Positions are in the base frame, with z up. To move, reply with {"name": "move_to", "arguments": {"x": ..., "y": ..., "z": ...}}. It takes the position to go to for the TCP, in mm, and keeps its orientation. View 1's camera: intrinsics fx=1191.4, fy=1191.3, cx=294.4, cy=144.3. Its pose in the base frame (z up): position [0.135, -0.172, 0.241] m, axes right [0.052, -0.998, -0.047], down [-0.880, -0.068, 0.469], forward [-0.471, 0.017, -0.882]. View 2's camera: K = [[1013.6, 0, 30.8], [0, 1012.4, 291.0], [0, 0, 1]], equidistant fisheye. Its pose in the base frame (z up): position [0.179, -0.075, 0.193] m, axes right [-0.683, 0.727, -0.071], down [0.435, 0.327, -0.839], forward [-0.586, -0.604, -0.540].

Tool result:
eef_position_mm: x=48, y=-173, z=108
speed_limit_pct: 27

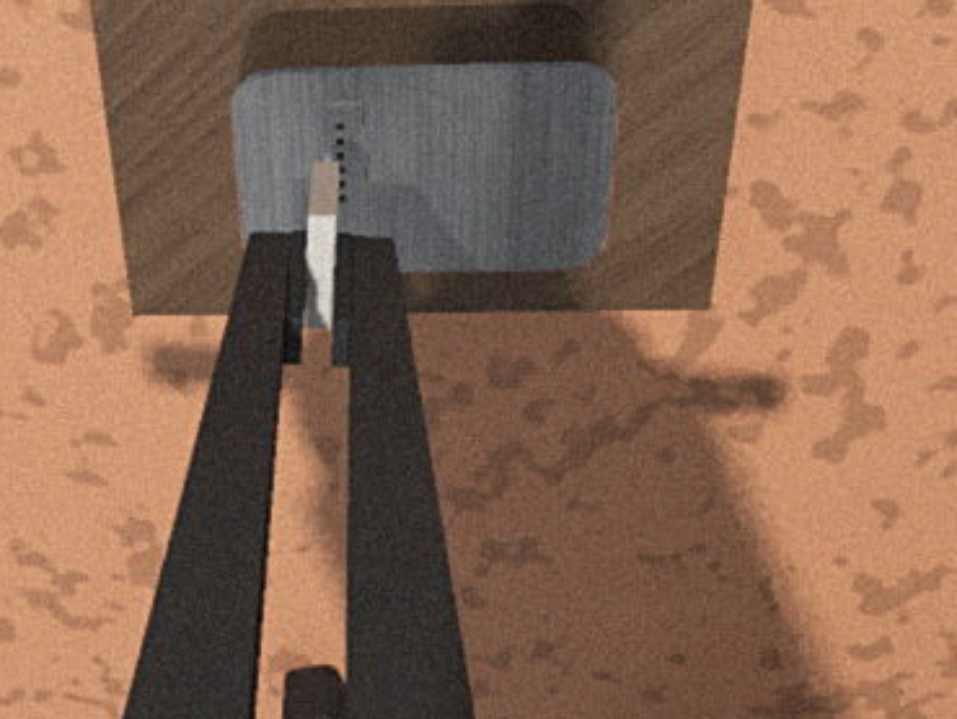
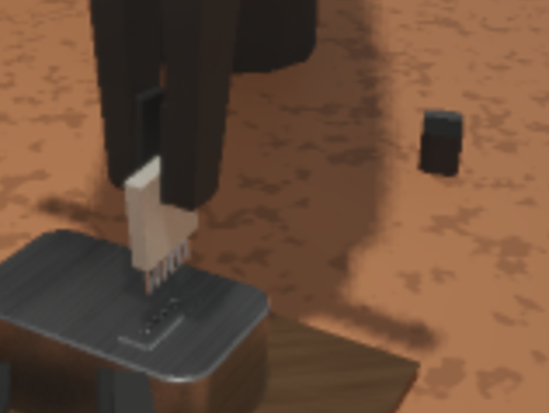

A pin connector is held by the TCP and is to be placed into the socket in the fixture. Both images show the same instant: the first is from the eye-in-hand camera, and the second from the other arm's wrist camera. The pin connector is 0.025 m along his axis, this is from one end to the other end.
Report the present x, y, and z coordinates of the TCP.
x=48, y=-173, z=108
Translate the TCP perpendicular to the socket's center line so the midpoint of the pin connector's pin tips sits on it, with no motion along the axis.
{"name": "move_to", "arguments": {"x": 48, "y": -175, "z": 108}}
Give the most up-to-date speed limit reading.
27%
